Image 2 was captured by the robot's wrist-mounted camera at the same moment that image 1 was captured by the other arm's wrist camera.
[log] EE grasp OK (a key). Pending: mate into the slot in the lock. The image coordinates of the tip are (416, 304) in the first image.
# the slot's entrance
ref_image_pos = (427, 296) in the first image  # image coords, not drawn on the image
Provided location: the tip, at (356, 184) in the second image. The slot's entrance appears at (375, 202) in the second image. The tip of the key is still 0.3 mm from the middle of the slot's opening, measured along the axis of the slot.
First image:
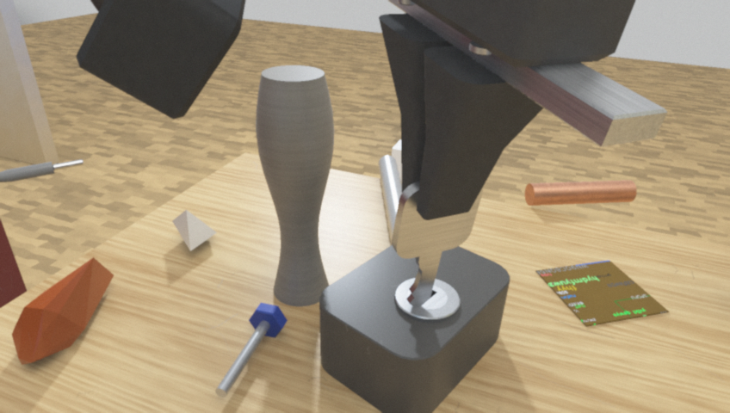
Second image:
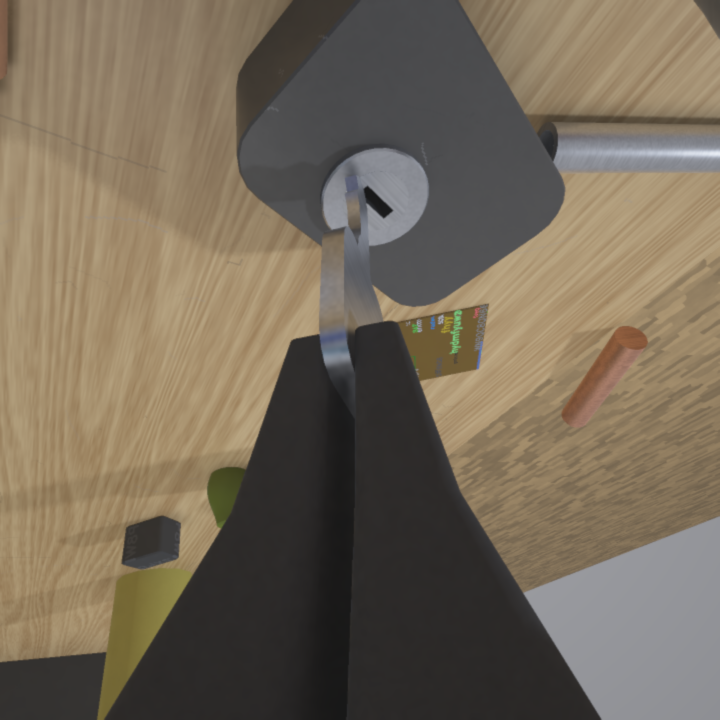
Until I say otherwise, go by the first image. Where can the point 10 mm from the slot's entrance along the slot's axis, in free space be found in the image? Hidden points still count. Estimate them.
(429, 274)

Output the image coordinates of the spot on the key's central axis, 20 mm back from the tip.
(426, 263)

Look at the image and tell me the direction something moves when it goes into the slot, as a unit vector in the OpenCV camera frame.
[-0.03, 0.87, 0.49]

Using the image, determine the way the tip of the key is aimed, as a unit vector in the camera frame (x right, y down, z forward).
[-0.10, 0.79, 0.60]

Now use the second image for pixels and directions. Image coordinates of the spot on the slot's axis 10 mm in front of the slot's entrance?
(384, 230)

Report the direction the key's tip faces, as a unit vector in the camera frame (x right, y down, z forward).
[-0.02, -0.83, 0.56]

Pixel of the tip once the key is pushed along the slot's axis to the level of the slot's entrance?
(355, 183)

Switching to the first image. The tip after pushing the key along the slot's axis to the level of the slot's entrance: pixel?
(416, 305)

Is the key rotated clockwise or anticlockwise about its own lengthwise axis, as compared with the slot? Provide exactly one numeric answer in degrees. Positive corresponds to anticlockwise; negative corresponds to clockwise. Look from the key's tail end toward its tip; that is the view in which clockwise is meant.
-25

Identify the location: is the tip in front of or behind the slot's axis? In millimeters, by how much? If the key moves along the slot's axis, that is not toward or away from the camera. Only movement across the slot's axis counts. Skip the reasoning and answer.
in front, 5.7 mm

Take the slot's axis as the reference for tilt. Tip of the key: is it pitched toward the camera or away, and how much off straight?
Away, 7°

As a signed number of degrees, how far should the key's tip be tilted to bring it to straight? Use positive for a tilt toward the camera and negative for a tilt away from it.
+7°
